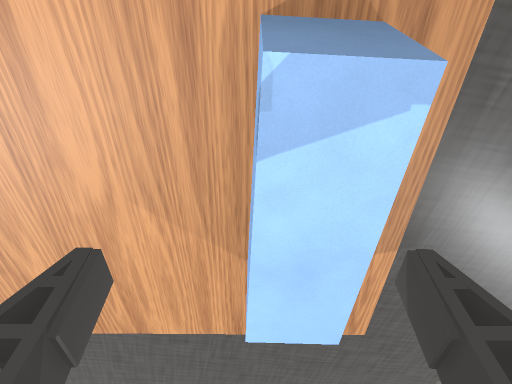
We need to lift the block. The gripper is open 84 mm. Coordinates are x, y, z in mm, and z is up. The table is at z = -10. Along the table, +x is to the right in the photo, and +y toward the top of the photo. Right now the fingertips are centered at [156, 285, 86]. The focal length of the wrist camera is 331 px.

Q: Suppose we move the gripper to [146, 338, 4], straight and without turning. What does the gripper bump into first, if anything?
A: The block

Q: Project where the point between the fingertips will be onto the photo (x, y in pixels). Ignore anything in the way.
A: [227, 9]

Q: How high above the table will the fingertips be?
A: 14 mm

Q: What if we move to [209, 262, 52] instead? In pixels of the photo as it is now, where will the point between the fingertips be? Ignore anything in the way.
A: [383, 238]

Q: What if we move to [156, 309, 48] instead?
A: [254, 128]
